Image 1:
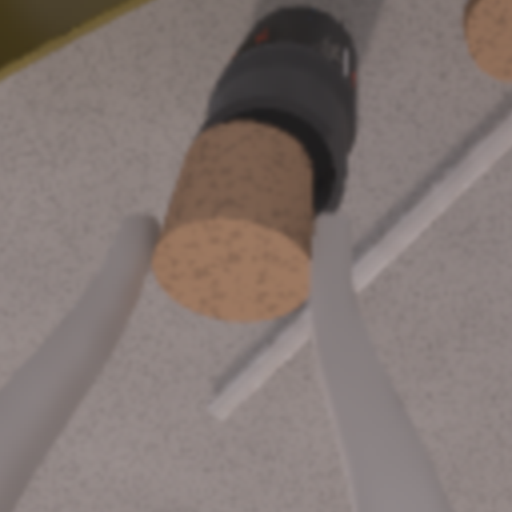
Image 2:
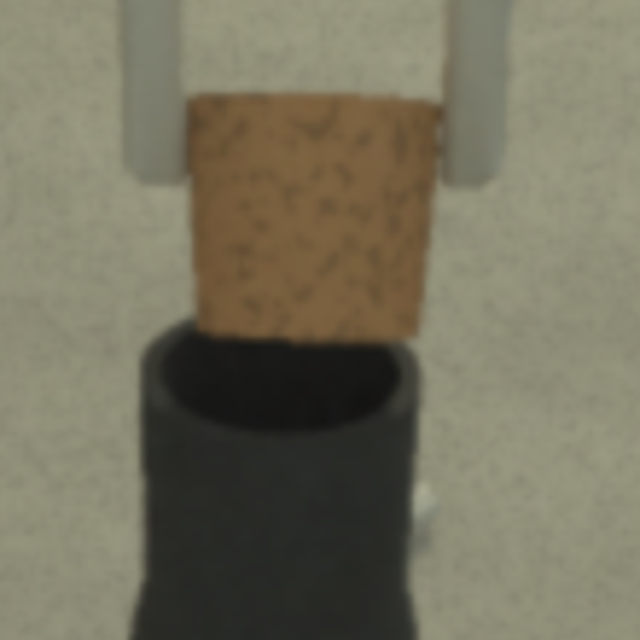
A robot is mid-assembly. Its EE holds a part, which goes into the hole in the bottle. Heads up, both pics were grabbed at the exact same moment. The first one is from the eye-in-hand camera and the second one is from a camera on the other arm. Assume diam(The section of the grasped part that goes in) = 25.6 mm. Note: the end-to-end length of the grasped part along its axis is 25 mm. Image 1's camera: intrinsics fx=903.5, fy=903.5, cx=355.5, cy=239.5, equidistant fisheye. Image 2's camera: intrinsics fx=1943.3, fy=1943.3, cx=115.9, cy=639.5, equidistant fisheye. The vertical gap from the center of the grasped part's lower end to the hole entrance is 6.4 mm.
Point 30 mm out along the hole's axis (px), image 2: [284, 115]
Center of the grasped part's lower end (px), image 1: [247, 170]
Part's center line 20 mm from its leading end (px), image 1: [235, 252]
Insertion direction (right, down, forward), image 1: [0.00, -0.39, 0.92]
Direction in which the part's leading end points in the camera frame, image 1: [0.02, -0.75, 0.66]
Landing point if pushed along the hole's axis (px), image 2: [306, 383]
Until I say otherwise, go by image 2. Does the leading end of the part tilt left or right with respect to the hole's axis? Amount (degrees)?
Left, 0.1 deg
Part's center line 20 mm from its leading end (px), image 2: [312, 144]
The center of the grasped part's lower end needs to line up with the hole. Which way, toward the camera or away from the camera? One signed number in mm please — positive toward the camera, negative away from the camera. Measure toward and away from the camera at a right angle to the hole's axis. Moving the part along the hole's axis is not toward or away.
-2.9
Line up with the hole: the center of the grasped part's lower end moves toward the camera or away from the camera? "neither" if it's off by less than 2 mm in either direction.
Away
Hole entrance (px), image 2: [280, 369]
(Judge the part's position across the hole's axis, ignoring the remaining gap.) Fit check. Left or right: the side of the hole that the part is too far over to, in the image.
Right
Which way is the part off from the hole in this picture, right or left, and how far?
Right, 2.9 mm
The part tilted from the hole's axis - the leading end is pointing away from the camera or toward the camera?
Toward
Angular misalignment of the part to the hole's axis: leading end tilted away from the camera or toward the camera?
Toward
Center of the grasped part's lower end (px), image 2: [308, 332]
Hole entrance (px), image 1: [266, 174]
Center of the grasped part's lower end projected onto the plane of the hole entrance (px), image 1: [251, 159]
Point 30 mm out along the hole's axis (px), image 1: [249, 234]
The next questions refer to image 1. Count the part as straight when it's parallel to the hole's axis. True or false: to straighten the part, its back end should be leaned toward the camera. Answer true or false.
true
